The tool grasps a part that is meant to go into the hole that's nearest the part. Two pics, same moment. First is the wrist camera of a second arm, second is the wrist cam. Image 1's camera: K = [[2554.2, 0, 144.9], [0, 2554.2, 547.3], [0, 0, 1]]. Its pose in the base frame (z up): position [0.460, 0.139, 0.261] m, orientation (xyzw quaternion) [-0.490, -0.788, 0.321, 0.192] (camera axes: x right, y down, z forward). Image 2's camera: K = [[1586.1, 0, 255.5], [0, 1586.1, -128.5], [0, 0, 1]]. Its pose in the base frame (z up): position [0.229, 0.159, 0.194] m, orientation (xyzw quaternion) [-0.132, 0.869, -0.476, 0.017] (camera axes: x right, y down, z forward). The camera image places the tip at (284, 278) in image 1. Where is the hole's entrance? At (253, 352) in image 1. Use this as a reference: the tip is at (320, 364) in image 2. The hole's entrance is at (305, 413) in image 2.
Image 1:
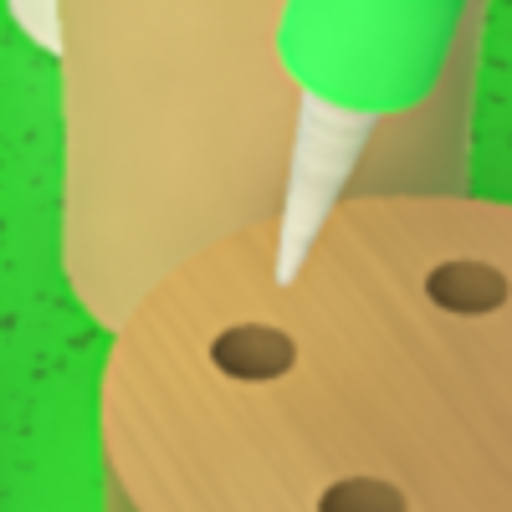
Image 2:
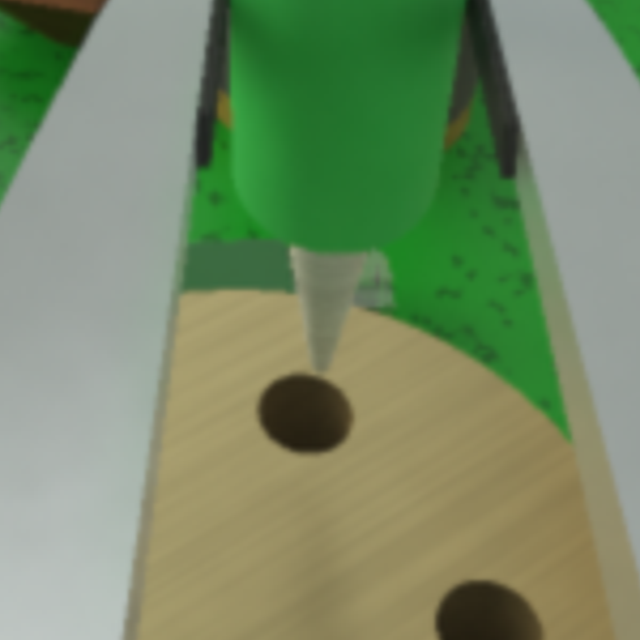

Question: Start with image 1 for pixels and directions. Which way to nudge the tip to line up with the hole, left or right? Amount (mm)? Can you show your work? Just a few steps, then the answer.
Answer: Tip at (284, 278), hole at (253, 352)
Gap along the axis ≈ 12.7 mm
Pushed straight in, it lands at (281, 355)
Its miss has a component of 28.0 px right
Scale that way ≈ 7.93 px/mm
Offset = 28.0 / 7.93 = 3.5 mm
Final answer: Left, 3.5 mm
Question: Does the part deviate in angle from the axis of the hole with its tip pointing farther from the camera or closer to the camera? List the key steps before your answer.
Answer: If it were straight, the part would be seen about 50° from end-on
It's seen about 44° from end-on
Its back end leans 50 - 44 = 6° closer to the camera, so its tip points farther from the camera
Final answer: Farther
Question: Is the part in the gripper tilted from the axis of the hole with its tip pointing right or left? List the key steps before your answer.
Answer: Tip at (284, 278)
30 mm back along its center line: (342, 102)
If it were straight, that would be at (291, 76)
The difference has a component of 51.4 px right
At about 8.81 px/mm, that's 51.4 / 8.81 = 5.8 mm
Its back end leans asin(5.8 / 30) = 11° that way, so its tip points left
Final answer: Left
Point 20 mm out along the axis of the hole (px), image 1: (256, 228)
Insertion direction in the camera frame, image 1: [0.01, 0.69, 0.72]
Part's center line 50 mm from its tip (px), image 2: (340, 79)
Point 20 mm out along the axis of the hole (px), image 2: (326, 291)
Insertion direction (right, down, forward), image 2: [-0.10, 0.83, 0.55]
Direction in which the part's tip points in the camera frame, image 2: [-0.01, 0.70, 0.71]
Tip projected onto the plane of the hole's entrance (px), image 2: (307, 439)
